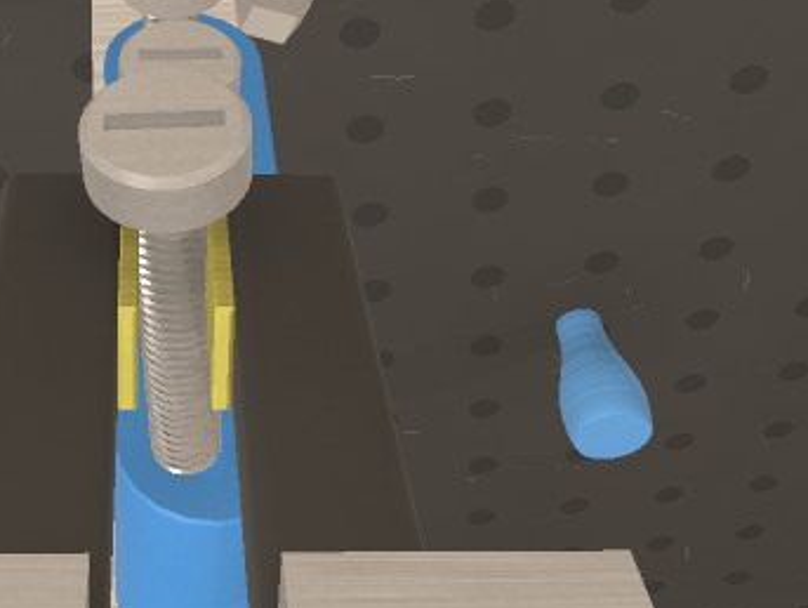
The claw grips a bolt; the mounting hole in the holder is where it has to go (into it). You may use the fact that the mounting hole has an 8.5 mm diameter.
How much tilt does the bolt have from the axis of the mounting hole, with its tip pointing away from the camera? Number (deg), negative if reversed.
1
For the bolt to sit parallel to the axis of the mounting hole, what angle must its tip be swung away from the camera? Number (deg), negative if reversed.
-1
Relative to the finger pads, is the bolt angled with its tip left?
no
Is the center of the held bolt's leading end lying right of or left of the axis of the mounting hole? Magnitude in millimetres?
1 mm left
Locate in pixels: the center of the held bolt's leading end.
[186, 446]
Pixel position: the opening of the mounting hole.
[197, 447]
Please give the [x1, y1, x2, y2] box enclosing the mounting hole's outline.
[159, 416, 235, 480]
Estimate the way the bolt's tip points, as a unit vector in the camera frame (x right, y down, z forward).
[0.03, 0.71, 0.71]
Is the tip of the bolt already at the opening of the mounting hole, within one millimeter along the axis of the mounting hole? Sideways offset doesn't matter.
yes
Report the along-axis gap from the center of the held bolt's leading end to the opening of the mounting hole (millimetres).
0
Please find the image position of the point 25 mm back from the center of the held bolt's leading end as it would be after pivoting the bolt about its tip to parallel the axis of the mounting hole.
[192, 302]
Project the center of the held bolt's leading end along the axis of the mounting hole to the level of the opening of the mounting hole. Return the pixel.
[186, 448]
